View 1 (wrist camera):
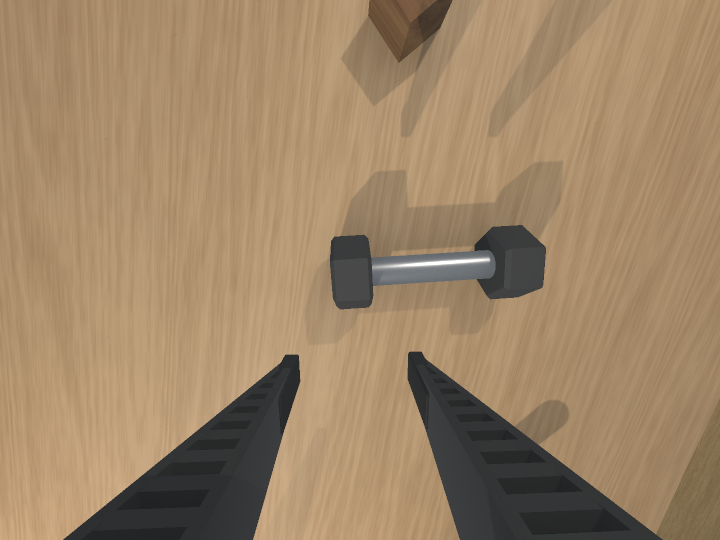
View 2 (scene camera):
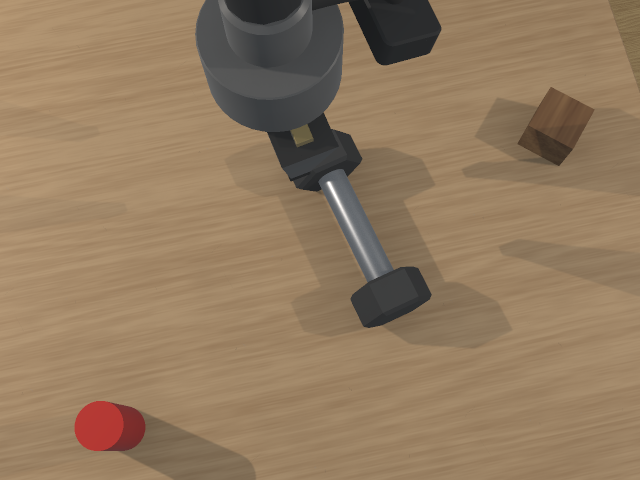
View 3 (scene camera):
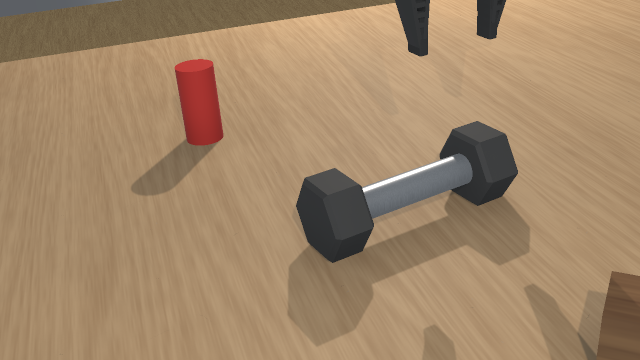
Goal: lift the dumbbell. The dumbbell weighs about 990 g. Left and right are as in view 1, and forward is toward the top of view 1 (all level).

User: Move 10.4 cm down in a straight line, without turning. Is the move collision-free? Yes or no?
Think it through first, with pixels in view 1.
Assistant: Path of the gripper's tip: (354, 367) to (353, 303)
Height above the table: 11.4 cm to 1.0 cm
Nothing is in the way.
Answer: Yes
